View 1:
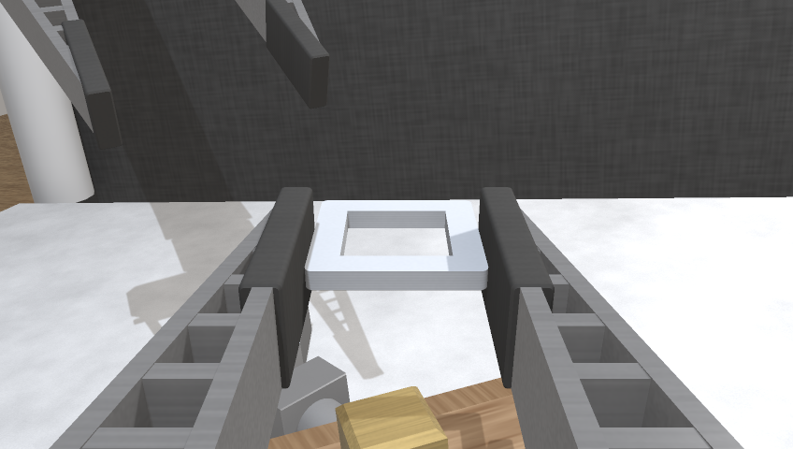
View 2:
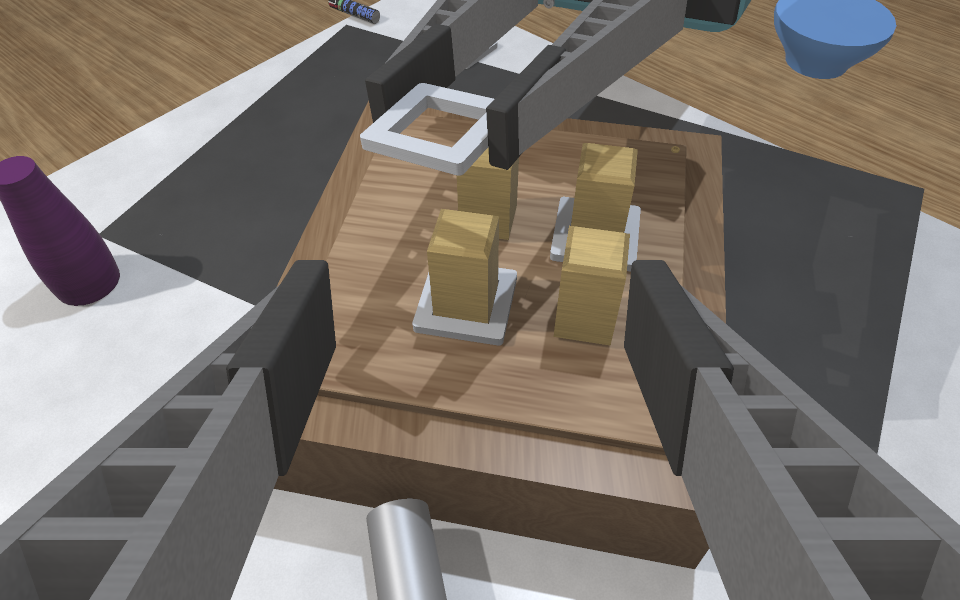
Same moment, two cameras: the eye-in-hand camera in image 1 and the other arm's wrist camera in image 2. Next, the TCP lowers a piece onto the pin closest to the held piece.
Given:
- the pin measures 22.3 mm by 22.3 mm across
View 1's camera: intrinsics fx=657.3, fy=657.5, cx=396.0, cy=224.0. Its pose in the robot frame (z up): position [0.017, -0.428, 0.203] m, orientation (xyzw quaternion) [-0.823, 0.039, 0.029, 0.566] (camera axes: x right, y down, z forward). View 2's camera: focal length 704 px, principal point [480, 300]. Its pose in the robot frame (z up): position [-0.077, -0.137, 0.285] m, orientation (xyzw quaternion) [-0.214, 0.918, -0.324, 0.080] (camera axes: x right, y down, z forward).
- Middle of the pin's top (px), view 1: [387, 415]
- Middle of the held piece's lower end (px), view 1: [396, 249]
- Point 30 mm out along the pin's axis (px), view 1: [375, 306]
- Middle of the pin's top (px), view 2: [463, 229]
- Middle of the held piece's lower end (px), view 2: [440, 132]
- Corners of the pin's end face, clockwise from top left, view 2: [444, 209], [493, 215], [483, 251], [433, 244]
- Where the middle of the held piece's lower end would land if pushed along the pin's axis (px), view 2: [446, 227]
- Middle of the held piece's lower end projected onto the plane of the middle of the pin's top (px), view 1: [412, 408]
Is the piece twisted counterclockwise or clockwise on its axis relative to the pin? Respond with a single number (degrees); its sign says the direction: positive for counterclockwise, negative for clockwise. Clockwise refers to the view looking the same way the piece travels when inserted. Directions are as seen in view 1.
-17.2
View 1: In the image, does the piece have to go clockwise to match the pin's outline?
No.
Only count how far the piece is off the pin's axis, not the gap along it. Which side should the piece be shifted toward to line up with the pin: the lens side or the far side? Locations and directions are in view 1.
the lens side
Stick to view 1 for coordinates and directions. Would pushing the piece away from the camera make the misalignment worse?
Yes
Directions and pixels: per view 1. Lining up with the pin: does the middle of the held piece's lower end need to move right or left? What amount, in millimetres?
Left, 6.1 mm
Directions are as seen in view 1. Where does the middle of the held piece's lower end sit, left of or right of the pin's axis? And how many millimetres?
Right, 6.1 mm
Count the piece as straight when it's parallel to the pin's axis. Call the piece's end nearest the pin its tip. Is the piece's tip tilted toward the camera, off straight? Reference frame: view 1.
No.
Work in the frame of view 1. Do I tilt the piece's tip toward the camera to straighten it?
Yes.
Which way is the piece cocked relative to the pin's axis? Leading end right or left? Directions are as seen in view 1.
Left
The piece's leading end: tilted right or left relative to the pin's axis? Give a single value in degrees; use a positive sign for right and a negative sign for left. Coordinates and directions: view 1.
-5.0
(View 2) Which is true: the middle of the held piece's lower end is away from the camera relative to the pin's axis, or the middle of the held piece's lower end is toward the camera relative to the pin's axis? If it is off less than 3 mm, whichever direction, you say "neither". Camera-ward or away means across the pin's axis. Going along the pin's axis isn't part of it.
neither
